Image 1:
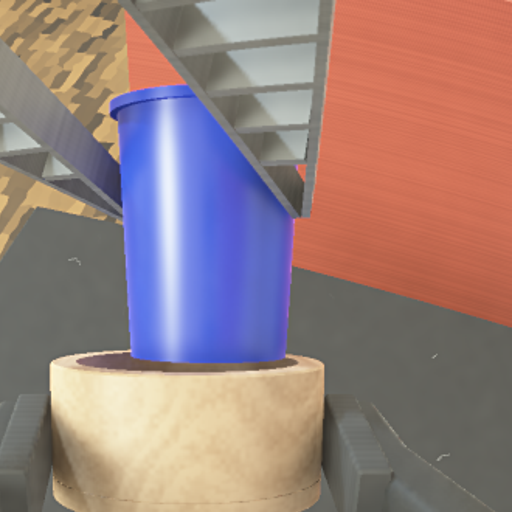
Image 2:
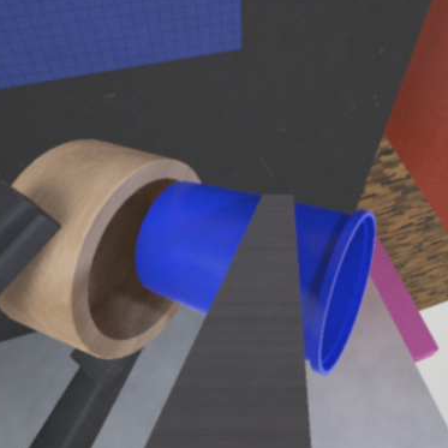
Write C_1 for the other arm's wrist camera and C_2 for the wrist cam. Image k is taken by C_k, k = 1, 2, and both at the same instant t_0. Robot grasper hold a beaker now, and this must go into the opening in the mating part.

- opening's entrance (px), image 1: (187, 360)
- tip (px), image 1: (208, 355)
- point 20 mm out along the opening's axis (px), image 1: (187, 248)
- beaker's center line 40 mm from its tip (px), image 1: (208, 144)
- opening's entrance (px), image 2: (151, 258)
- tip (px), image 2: (174, 235)
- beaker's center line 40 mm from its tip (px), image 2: (319, 281)
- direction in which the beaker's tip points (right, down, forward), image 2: [-0.91, -0.23, 0.33]
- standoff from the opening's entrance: 0 mm
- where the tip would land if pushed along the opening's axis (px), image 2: (174, 235)
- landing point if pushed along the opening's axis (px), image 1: (208, 356)

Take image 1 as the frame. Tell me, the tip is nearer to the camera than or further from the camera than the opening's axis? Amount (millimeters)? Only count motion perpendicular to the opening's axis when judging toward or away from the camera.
further, 8 mm

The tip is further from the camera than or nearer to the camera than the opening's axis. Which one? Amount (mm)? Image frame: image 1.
further, 8 mm
